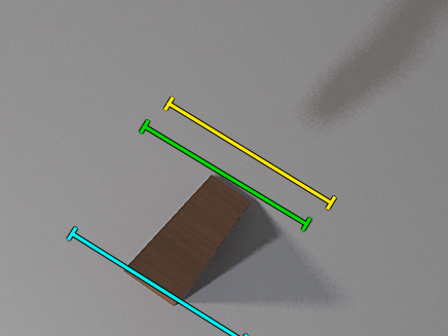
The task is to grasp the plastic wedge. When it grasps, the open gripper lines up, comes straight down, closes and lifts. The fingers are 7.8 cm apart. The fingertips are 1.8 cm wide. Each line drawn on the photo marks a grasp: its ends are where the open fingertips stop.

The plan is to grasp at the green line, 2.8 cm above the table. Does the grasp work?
No.
